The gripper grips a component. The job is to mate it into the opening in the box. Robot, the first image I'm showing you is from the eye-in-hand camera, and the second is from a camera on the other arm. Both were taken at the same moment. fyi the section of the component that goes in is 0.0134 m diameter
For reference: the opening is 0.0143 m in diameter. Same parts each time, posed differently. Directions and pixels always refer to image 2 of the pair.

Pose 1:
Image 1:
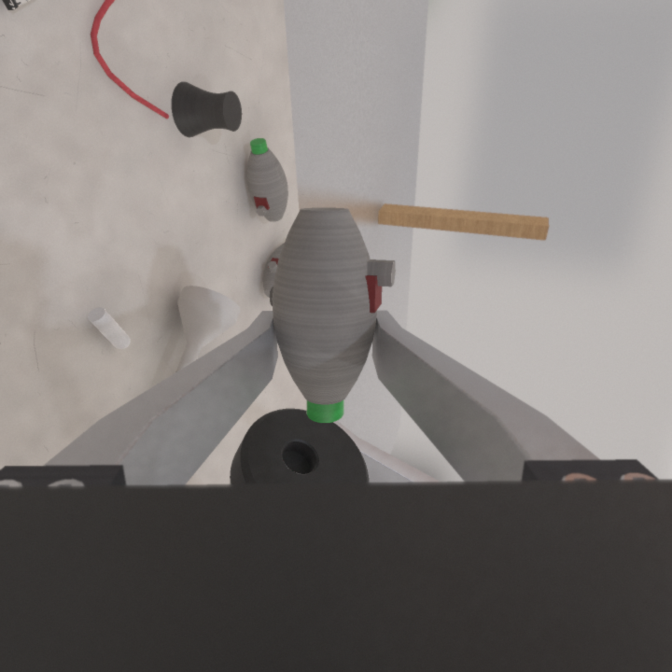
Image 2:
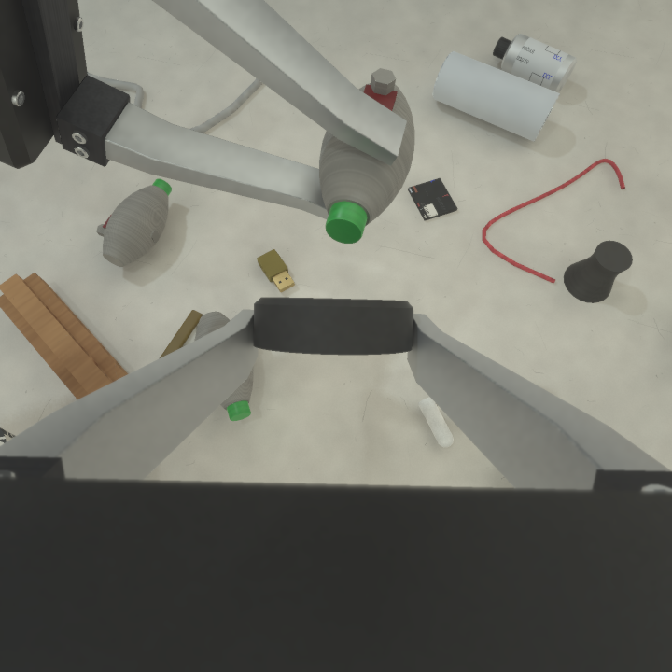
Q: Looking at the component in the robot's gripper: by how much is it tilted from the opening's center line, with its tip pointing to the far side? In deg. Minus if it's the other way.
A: -30
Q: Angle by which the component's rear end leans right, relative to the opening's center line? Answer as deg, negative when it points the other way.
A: 13
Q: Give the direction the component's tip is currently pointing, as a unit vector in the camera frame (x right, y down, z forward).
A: [-0.24, 0.87, -0.43]

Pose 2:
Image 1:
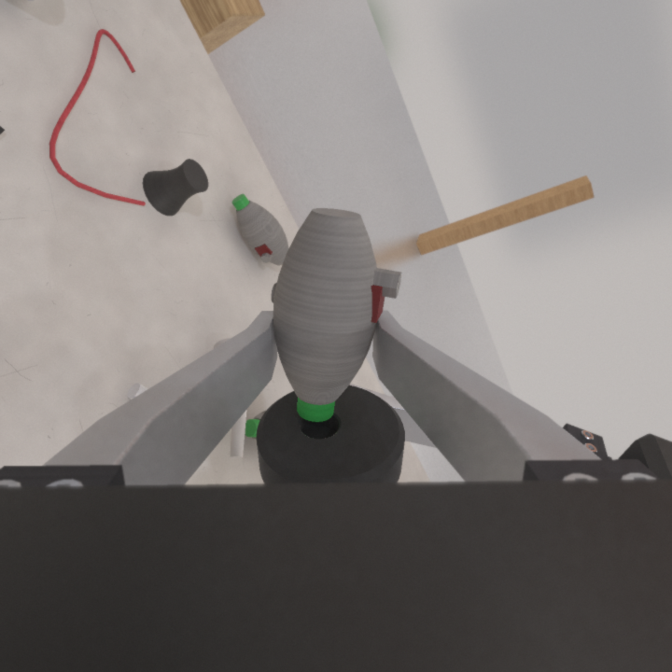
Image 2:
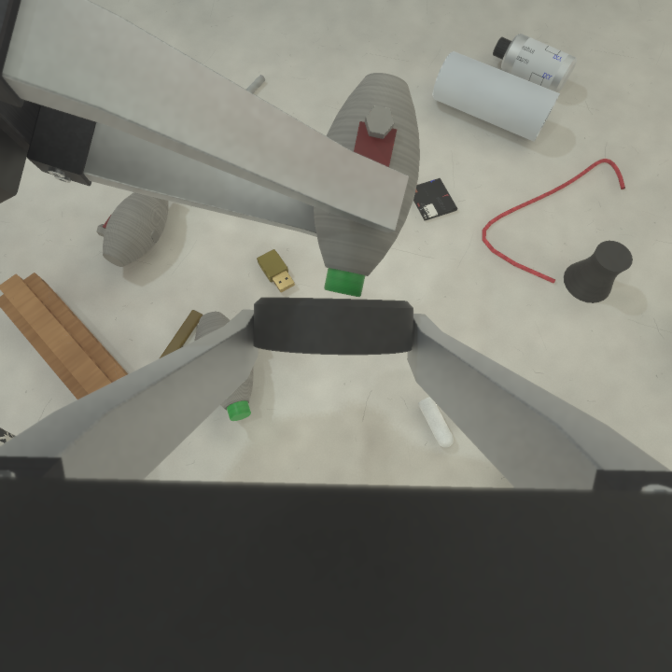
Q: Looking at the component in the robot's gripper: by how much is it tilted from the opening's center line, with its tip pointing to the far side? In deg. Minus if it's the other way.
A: 3
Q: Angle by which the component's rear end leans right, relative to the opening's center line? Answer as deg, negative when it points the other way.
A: 10
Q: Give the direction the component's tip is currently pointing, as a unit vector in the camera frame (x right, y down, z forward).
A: [-0.20, 0.97, 0.12]

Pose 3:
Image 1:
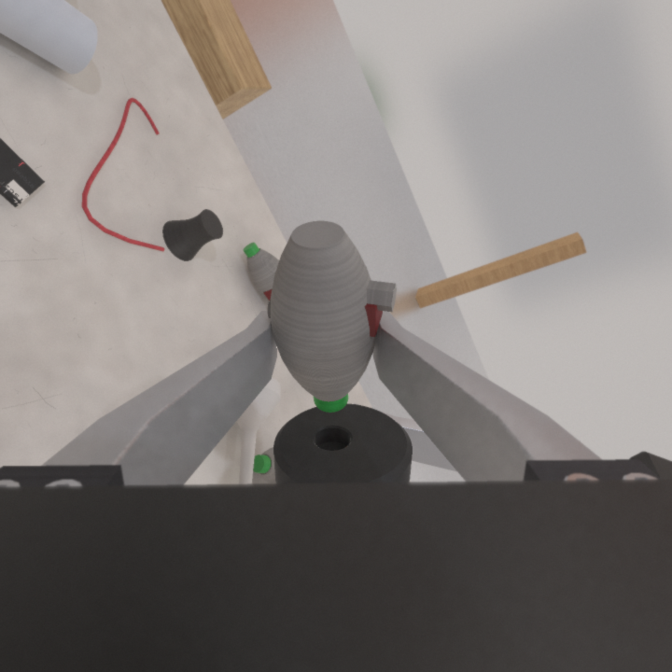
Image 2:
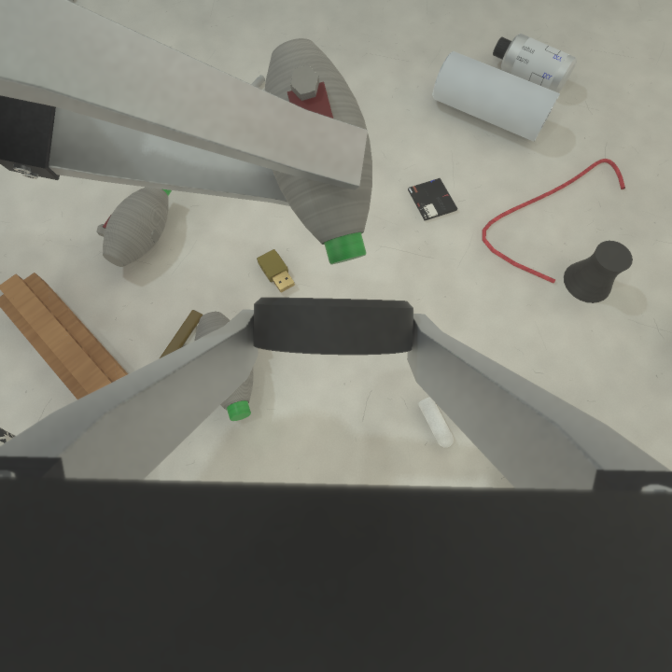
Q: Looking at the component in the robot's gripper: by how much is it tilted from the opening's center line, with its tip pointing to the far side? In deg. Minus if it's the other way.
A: 2
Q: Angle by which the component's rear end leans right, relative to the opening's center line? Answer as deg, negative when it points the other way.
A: -17
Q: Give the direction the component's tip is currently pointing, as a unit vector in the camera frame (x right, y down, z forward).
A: [0.26, 0.96, 0.09]
